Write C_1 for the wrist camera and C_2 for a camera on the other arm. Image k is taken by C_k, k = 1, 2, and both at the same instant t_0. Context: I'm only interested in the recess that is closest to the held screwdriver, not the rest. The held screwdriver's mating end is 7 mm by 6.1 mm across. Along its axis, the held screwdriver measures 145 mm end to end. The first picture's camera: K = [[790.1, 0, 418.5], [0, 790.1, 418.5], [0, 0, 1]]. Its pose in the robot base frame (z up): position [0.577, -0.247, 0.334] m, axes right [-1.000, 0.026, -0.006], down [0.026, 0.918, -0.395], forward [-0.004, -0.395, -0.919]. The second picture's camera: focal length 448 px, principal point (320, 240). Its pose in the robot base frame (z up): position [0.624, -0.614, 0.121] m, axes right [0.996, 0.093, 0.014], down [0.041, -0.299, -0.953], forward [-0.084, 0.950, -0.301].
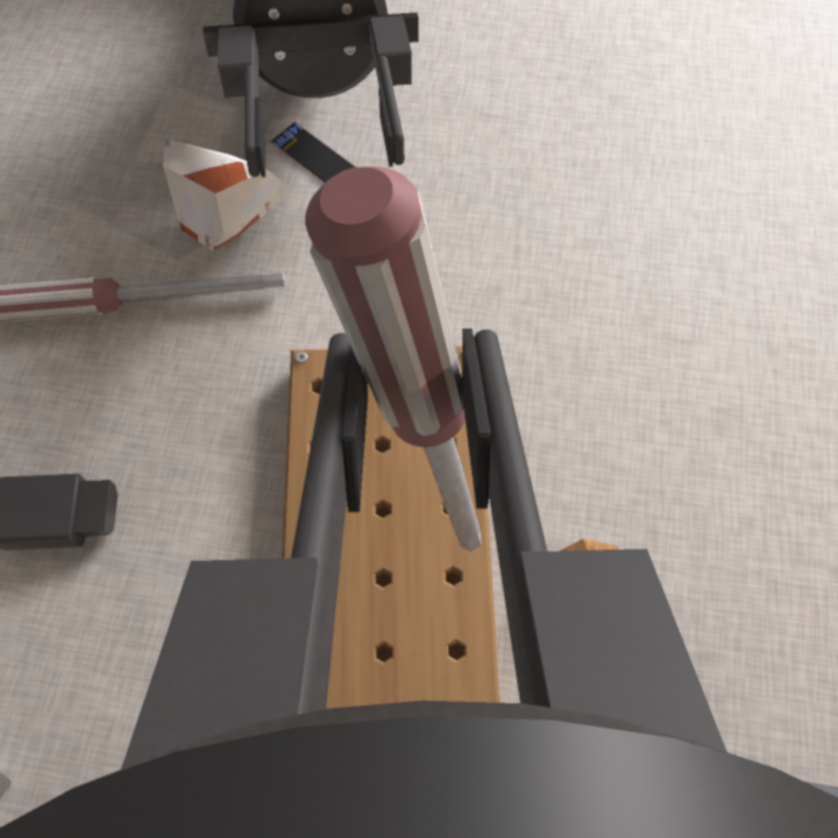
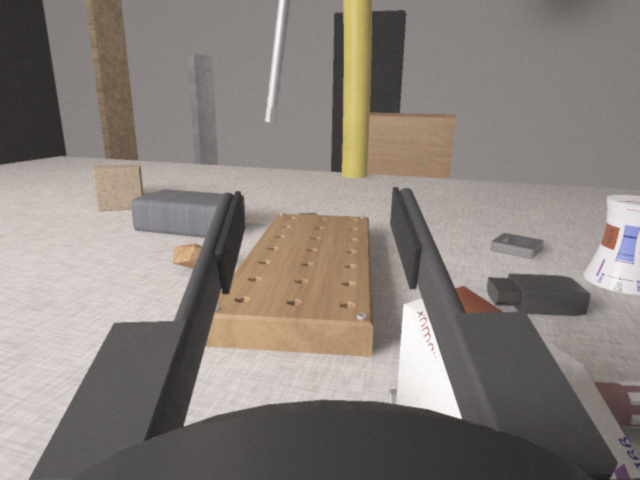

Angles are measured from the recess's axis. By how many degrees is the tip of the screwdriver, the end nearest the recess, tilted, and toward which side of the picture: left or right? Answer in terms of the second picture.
7.9° to the left
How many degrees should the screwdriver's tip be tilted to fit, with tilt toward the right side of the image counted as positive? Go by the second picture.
7.9°
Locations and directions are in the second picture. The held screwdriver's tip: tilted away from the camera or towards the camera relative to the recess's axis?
away
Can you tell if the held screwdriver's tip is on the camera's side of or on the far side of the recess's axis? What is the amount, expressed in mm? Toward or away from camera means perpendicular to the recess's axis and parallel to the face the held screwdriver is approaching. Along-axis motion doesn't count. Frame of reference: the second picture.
far side, 8.2 mm
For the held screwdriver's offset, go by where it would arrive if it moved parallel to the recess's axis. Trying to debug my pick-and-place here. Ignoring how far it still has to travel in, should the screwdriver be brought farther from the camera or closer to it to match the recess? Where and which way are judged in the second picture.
Closer
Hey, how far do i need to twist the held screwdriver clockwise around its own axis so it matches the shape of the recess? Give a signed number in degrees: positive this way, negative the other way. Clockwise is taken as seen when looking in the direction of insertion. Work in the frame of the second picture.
0.0
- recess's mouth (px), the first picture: (453, 576)
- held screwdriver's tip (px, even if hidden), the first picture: (470, 541)
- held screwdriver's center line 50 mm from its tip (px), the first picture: (448, 474)
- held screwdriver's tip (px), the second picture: (270, 122)
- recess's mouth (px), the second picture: (273, 248)
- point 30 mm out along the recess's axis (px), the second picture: (272, 207)
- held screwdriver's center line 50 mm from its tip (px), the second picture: (279, 42)
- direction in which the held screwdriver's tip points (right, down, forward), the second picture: [-0.16, 0.91, 0.38]
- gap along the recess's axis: 87.2 mm
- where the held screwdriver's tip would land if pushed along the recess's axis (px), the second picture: (272, 244)
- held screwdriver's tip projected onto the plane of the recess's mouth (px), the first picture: (458, 596)
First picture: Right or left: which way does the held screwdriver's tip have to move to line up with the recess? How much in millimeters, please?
left, 2.1 mm
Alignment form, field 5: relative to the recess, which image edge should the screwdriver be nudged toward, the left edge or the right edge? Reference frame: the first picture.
Left edge
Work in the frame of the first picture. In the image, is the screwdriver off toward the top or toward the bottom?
Bottom
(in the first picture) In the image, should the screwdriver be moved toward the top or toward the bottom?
Top
